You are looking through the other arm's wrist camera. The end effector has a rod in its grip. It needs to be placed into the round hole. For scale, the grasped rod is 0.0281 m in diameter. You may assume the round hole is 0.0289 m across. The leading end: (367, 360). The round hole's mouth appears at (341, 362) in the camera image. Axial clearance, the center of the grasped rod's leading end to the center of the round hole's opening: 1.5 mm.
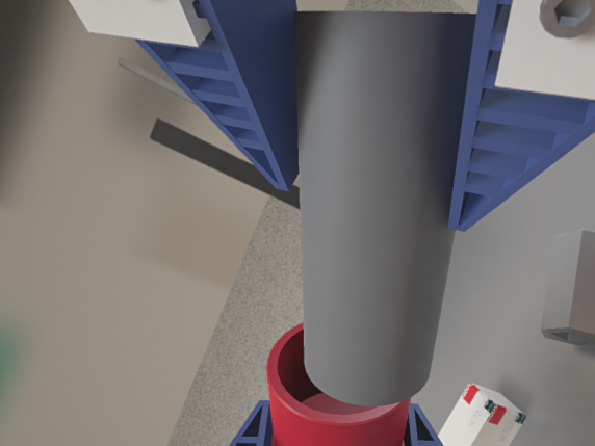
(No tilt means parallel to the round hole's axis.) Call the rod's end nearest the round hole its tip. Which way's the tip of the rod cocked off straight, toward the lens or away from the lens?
Toward

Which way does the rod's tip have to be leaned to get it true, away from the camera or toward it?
Away

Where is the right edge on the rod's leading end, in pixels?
(430, 364)

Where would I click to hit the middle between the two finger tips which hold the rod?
(377, 179)

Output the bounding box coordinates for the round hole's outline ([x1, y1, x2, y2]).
[277, 320, 404, 414]

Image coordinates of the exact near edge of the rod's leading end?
(365, 406)

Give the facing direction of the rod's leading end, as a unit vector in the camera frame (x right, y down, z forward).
[-0.01, 0.84, 0.54]

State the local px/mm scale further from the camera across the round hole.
3.2

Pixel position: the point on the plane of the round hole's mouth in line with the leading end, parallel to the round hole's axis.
(366, 364)

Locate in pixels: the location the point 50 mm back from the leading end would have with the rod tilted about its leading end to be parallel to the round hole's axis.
(388, 131)
